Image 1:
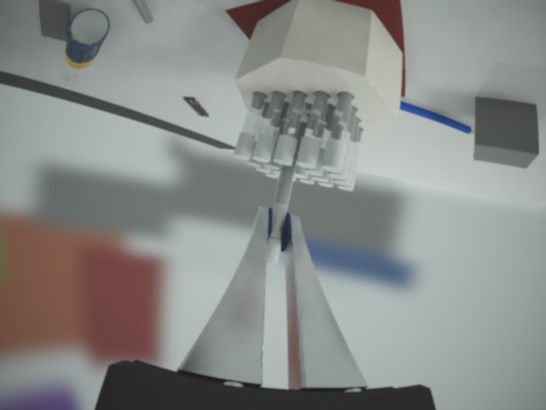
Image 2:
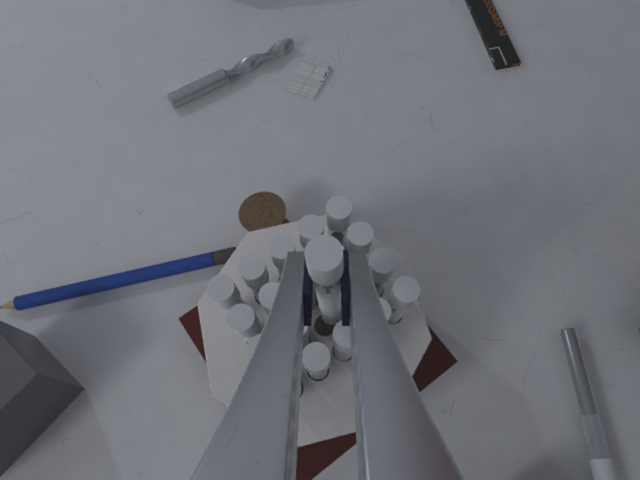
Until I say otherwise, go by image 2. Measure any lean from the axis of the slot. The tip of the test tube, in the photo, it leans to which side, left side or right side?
right
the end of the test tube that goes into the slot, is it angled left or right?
right
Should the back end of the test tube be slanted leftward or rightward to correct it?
It should be slanted rightward.
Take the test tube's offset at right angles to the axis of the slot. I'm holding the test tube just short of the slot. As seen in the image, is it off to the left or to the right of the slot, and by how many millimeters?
To the right, 2.8 mm
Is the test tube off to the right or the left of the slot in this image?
The right
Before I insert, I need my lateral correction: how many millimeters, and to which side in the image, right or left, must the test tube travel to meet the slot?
2.8 mm, left
